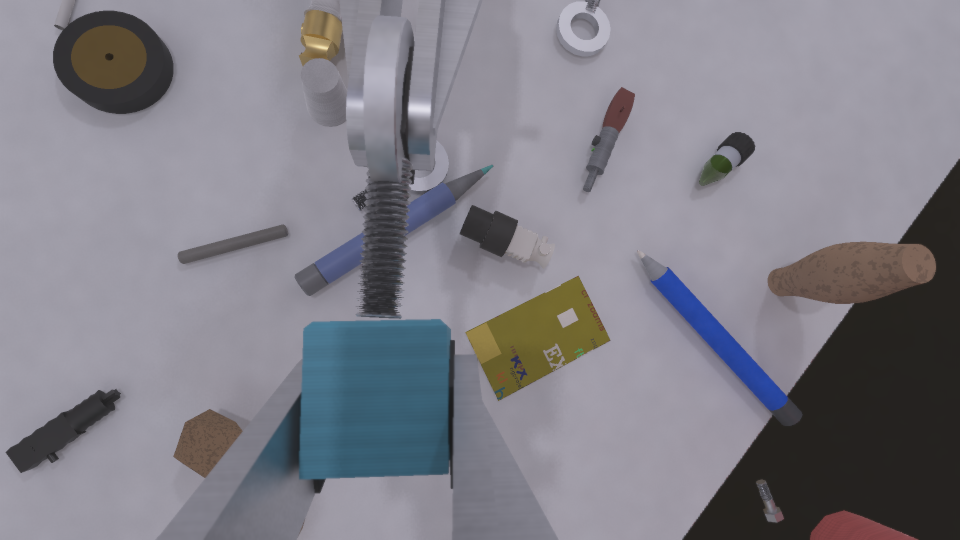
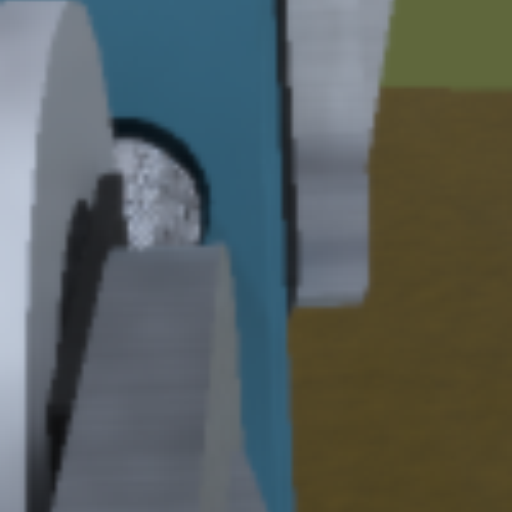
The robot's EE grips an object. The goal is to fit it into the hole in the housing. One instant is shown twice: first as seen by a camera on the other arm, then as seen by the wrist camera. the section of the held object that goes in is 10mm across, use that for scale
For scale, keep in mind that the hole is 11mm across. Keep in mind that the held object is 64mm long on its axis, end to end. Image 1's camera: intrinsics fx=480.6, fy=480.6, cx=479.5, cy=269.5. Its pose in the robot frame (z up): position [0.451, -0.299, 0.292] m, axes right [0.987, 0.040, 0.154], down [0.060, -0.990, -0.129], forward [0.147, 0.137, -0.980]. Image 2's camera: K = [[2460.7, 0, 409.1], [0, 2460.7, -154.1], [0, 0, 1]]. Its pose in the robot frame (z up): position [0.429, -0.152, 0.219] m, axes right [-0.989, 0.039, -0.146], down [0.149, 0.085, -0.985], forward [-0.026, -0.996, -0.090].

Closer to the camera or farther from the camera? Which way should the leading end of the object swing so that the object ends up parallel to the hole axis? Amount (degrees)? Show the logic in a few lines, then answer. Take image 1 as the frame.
Leading end at (378, 317)
50 mm back along its center line: (395, 92)
If it were straight, that would be at (380, 95)
The difference has a component of 5.3 px closer to the camera
At about 2.2 px/mm, that's 5.3 / 2.2 = 2.4 mm
Its back end leans asin(2.4 / 50) = 3° that way, so its leading end points farther from the camera
Final answer: 3° closer
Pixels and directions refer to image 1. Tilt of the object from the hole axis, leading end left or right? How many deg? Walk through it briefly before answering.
Leading end at (378, 317)
50 mm back along its center line: (395, 92)
If it were straight, that would be at (380, 95)
The difference has a component of 15.0 px right
At about 4.55 px/mm, that's 15.0 / 4.55 = 3.3 mm
Its back end leans asin(3.3 / 50) = 4° that way, so its leading end points left
Final answer: 4° left
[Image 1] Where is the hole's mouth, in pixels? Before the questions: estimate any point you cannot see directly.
(378, 323)
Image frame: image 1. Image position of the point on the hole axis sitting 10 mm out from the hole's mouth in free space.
(378, 276)
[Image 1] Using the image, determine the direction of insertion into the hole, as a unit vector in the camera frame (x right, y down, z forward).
[0.02, 0.99, -0.14]
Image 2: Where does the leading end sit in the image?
(118, 218)
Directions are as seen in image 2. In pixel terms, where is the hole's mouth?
(118, 207)
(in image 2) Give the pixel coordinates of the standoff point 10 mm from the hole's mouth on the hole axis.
(115, 249)
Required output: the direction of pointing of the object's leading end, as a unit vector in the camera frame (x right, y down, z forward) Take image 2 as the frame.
[-0.03, -0.05, 1.00]
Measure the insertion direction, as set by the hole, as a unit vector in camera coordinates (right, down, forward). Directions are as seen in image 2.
[-0.10, -0.09, 0.99]
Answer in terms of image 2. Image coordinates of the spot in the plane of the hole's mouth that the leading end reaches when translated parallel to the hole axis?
(118, 213)
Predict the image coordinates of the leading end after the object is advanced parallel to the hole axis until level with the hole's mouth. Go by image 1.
(378, 323)
